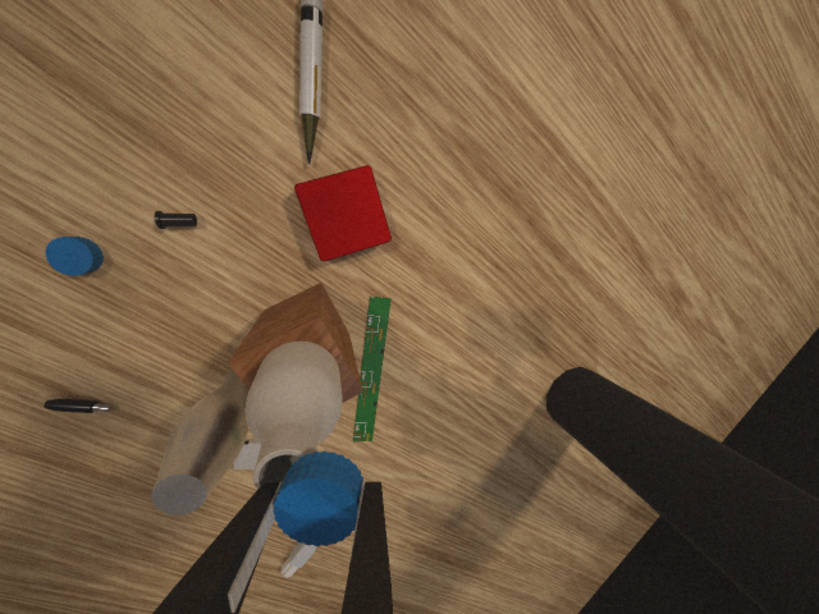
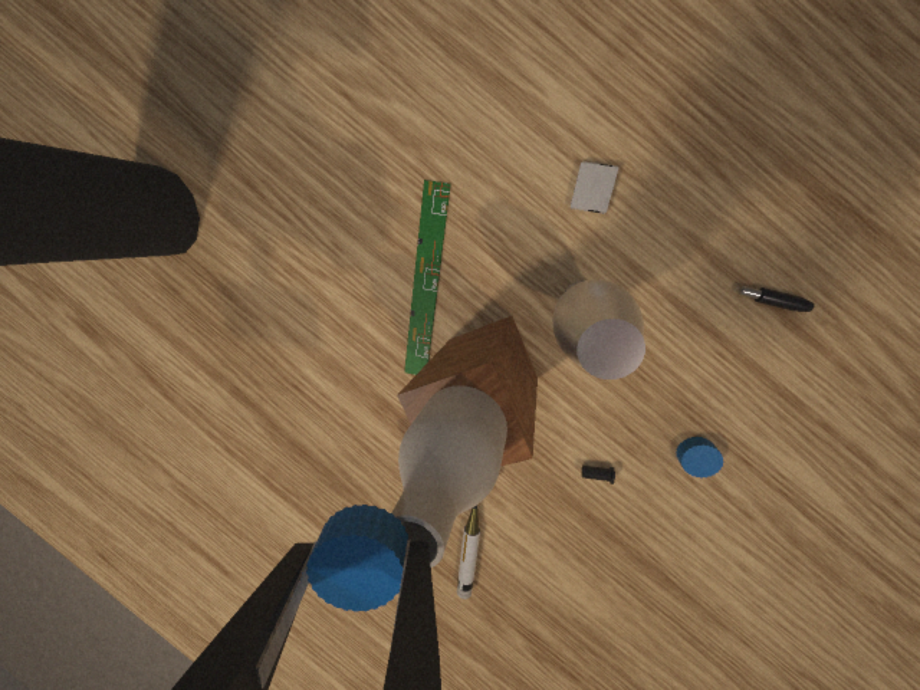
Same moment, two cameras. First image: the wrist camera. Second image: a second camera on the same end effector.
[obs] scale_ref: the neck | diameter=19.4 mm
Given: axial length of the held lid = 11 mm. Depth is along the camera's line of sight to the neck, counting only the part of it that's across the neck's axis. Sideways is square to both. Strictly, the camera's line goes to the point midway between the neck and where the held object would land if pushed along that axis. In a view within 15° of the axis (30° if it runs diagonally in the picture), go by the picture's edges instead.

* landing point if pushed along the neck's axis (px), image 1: (325, 474)
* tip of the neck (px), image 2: (411, 543)
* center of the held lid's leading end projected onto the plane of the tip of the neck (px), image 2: (371, 530)
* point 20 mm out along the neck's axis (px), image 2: (383, 608)
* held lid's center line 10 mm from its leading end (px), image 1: (317, 510)
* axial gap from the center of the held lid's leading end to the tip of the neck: 4 mm
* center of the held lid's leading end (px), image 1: (325, 483)
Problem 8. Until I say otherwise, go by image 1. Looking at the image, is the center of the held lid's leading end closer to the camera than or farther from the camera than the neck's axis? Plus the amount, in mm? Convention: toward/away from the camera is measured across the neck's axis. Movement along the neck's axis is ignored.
0 mm
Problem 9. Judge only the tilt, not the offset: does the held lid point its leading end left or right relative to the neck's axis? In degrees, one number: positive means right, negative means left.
+13.2
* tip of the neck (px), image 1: (285, 475)
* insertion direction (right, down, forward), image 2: [0.23, -0.28, 0.93]
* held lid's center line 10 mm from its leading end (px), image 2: (356, 570)
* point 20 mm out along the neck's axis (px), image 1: (276, 529)
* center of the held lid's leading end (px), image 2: (365, 541)
